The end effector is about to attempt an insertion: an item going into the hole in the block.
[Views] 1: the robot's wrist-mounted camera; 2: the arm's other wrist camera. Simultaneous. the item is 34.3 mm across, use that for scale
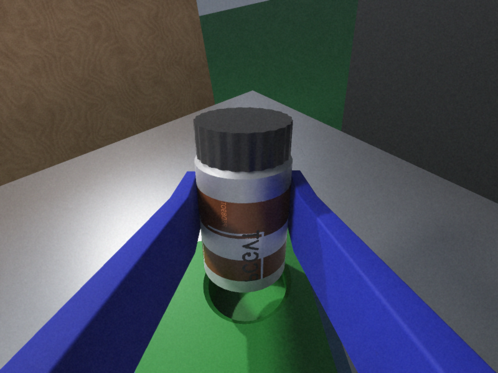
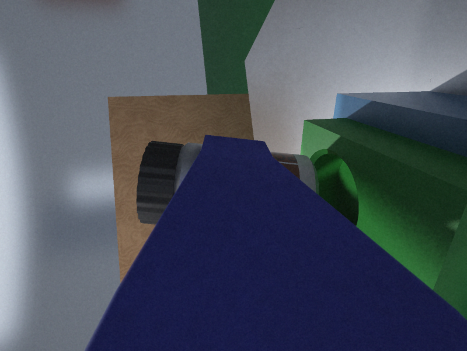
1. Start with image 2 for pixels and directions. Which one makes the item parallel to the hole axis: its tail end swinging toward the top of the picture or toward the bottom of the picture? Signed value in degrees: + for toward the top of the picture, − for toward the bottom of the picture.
-12
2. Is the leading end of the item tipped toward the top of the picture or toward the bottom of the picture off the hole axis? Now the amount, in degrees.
12 degrees down
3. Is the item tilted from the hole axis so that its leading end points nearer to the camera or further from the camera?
Nearer
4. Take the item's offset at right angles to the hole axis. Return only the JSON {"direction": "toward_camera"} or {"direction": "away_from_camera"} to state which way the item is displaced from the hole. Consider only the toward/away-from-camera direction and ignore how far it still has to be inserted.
{"direction": "away_from_camera"}
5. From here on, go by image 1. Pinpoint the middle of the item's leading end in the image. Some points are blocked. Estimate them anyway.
(244, 263)
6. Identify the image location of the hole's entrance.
(246, 278)
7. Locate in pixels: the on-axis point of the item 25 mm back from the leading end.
(244, 215)
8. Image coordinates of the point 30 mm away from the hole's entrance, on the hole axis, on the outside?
(239, 236)
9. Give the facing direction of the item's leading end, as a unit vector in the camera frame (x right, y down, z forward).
[0.00, 0.89, 0.45]
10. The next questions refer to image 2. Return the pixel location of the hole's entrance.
(326, 196)
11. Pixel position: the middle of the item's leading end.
(304, 196)
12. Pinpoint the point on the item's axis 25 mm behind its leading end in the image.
(244, 191)
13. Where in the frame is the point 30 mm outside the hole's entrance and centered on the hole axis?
(258, 204)
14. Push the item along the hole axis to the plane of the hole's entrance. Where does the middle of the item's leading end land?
(324, 194)
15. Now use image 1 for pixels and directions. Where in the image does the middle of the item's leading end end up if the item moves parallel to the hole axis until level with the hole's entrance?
(246, 275)
